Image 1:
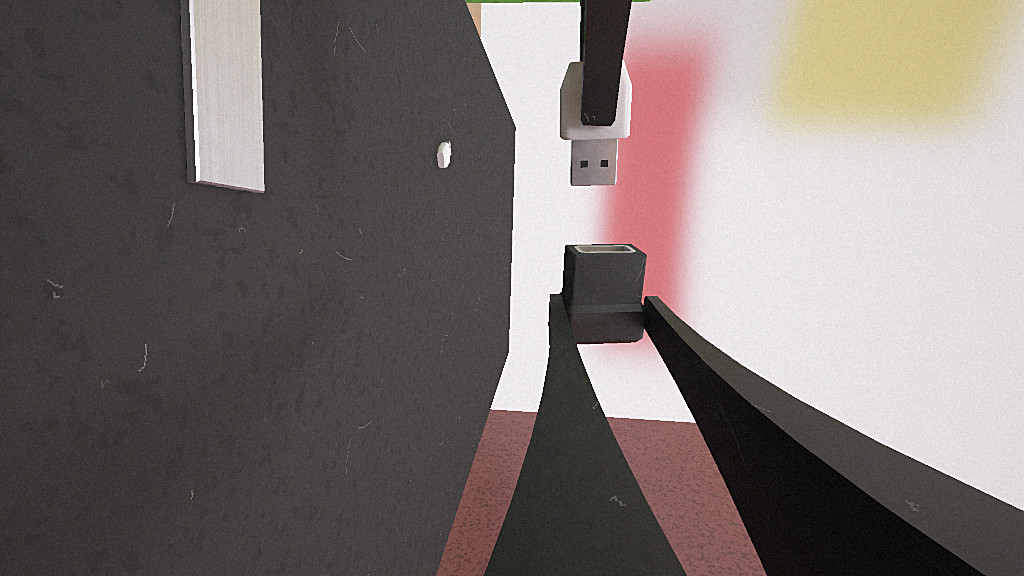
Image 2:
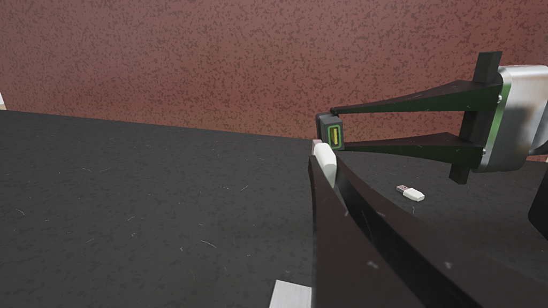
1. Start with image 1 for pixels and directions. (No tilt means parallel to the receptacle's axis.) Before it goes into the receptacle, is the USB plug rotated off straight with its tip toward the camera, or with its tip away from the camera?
It's rotated with its tip away from the camera.
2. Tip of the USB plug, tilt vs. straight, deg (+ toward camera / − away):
-2°
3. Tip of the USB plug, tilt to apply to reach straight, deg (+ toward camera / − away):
2°
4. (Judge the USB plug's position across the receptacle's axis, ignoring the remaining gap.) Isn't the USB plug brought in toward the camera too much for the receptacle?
No
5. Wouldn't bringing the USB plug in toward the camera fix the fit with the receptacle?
Yes
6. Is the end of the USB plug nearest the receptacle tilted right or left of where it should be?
right
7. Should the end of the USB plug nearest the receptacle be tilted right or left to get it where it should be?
left
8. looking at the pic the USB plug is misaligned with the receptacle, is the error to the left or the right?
to the left
